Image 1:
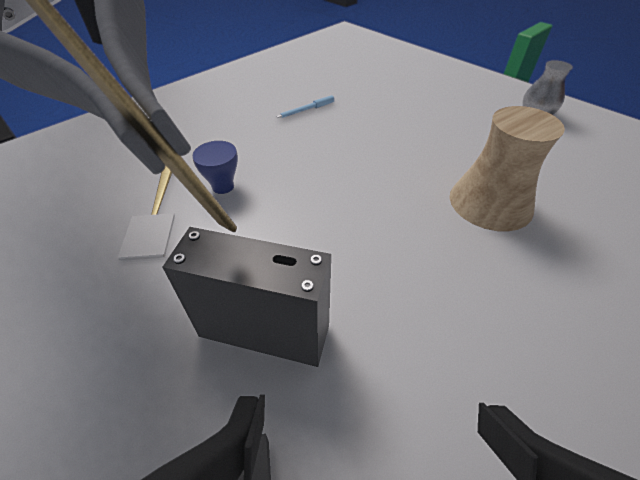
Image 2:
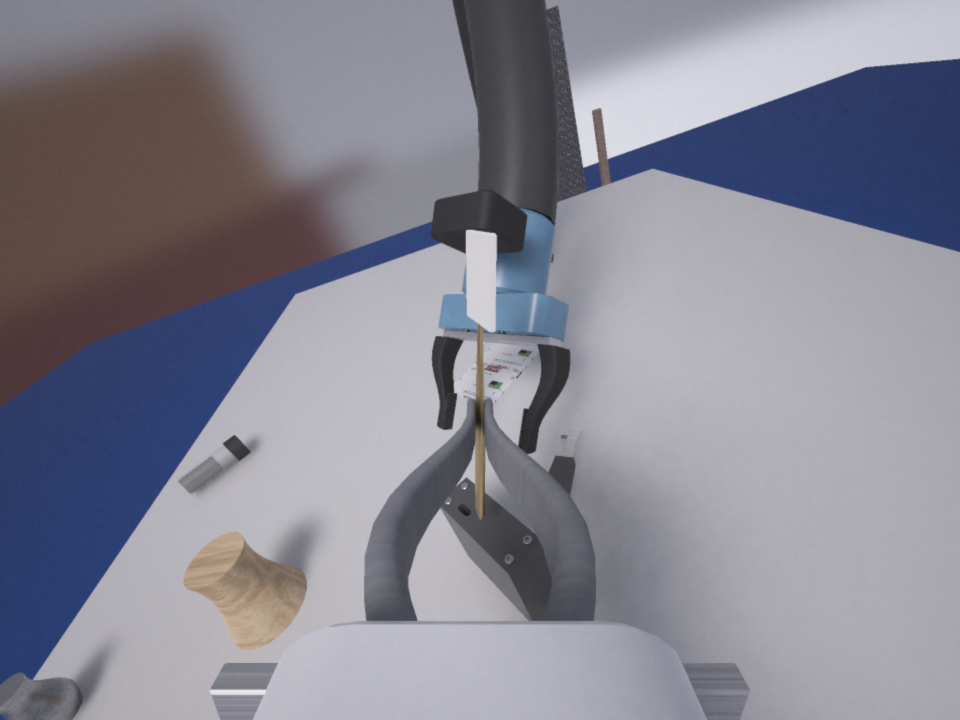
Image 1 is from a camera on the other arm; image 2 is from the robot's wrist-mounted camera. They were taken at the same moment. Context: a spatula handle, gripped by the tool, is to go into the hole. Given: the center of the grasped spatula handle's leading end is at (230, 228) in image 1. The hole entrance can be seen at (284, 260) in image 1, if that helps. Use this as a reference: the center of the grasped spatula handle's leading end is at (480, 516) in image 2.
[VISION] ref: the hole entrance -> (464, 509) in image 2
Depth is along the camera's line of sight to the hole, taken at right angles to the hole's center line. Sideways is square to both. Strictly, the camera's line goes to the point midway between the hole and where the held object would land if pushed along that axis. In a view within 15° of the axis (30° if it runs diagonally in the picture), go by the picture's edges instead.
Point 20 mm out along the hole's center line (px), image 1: (280, 228)
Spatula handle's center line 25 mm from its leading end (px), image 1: (207, 201)
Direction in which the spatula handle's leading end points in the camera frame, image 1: [0.12, 0.35, 0.93]
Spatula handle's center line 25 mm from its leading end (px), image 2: (480, 477)
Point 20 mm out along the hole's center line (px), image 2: (453, 489)
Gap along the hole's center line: 14 mm
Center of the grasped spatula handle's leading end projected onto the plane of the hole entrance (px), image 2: (487, 530)
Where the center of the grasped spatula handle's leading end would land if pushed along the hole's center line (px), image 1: (236, 251)

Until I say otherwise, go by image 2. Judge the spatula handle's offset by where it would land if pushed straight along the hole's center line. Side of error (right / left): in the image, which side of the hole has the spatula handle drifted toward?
Right

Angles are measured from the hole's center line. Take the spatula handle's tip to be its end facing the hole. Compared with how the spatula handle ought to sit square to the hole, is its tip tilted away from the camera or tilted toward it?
Toward it

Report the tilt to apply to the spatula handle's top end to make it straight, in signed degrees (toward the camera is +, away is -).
+5.8°

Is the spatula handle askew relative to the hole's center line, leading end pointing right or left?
Left

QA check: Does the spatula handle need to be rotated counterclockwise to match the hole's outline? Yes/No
Yes

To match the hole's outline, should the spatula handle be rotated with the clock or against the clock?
against

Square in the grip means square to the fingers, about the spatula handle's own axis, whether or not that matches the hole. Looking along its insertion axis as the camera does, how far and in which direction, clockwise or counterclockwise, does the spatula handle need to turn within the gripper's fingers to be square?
It needs to turn 20.3° clockwise in the fingers.

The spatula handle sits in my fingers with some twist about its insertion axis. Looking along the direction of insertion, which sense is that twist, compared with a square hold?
Counterclockwise

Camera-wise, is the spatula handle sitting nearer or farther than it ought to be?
nearer

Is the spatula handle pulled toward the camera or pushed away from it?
pulled

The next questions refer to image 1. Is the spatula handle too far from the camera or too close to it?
Too far from the camera, by 10 mm.

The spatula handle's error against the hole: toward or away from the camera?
Away
